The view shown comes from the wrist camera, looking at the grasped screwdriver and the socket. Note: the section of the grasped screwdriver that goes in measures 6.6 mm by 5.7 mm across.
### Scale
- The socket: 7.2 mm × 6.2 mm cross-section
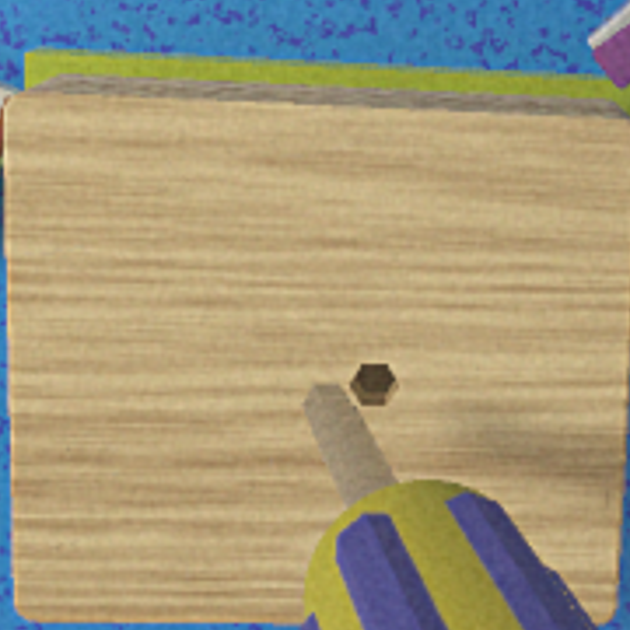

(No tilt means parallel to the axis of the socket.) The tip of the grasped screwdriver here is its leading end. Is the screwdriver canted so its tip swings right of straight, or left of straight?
Left
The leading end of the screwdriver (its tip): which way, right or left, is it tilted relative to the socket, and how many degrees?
Left, 10°
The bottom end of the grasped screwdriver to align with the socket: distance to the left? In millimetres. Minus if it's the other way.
-6
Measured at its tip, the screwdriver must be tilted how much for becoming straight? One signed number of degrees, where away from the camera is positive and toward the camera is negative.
-2°
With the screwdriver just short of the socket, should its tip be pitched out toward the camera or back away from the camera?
Out toward the camera
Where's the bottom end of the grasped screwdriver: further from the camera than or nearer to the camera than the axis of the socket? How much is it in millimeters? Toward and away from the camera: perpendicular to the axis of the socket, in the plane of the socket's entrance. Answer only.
0 mm
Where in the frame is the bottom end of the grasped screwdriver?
[326, 403]
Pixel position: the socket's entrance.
[374, 385]
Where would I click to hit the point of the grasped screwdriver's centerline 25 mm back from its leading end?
[353, 457]
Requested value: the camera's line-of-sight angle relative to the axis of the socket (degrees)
15
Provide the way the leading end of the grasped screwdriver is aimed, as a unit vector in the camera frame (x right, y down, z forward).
[-0.30, -0.21, 0.93]
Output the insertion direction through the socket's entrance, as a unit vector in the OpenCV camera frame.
[-0.12, -0.23, 0.97]
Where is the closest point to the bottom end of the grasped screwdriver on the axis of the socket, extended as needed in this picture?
[371, 413]
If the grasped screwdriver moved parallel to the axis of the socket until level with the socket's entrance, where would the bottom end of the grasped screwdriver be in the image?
[331, 375]
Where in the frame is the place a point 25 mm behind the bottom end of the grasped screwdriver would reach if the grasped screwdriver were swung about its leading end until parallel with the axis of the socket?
[314, 460]
